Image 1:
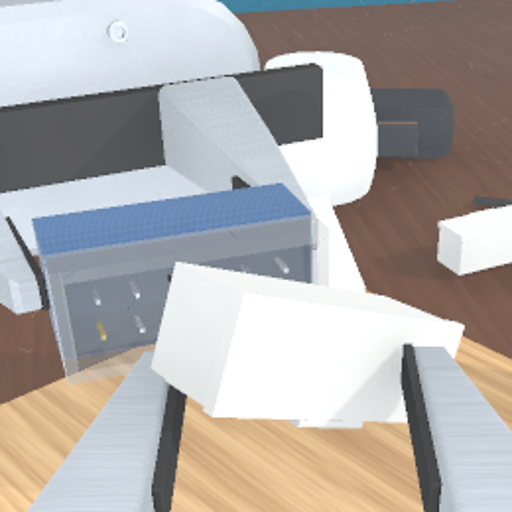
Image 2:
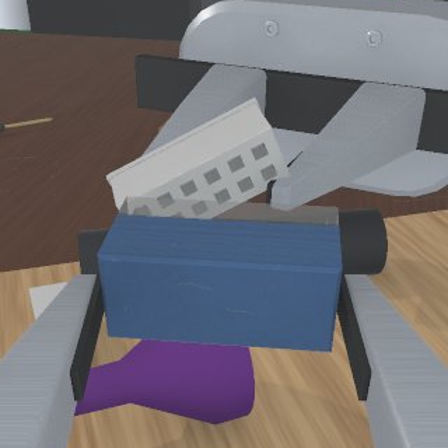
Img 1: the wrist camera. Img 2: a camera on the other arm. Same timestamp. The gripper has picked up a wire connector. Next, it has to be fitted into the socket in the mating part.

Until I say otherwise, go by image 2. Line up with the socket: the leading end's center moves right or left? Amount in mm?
right, 7.8 mm

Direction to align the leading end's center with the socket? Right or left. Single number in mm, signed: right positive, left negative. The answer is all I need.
7.8

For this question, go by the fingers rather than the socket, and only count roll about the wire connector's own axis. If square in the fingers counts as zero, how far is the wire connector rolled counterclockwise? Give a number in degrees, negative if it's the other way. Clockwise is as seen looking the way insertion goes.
-21

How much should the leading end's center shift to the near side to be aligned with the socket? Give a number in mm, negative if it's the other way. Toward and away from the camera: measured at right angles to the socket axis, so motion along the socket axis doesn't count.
-1.4

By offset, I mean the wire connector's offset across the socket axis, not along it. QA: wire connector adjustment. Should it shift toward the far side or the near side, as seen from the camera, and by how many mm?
Far side, 1.4 mm

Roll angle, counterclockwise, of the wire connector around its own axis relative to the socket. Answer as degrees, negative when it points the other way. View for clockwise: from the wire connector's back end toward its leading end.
-24

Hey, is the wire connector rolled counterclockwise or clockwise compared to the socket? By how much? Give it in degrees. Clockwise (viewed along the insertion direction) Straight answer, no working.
clockwise, 24°

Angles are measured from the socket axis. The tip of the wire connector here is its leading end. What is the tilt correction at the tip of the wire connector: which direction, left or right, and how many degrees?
Left, 20°

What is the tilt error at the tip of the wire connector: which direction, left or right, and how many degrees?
Right, 20°
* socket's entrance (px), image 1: (199, 307)
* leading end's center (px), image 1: (276, 329)
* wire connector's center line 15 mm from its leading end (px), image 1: (346, 364)
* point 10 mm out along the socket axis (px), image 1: (215, 336)
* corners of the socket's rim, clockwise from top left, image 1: (63, 284), (317, 243), (318, 327), (79, 372)
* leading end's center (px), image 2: (205, 192)
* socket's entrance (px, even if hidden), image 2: (230, 241)
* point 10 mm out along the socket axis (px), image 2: (234, 219)
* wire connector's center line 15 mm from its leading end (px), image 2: (193, 163)
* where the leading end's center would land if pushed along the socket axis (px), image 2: (195, 227)
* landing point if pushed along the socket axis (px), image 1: (243, 282)
